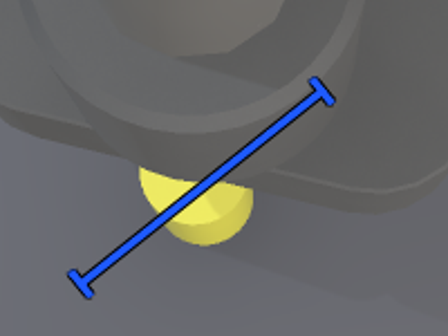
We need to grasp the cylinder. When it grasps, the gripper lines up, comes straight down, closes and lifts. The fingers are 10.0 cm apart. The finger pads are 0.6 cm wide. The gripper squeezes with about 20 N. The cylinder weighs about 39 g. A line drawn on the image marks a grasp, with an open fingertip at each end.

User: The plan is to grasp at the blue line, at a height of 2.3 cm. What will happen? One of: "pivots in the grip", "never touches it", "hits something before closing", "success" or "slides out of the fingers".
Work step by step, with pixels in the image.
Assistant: Open fingertips: [80, 283] and [322, 91]
Way in: clear.
The fingers overlap it by 2.6 cm from their tips.
Width at the pads: 3.3 cm
Once gripped, the pads press on it head-on.
Weight: about 39 g
Center of mass: [199, 183], 0.1 cm horizontally from the middle of where it's gripped
The pads can hold that.
Answer: success
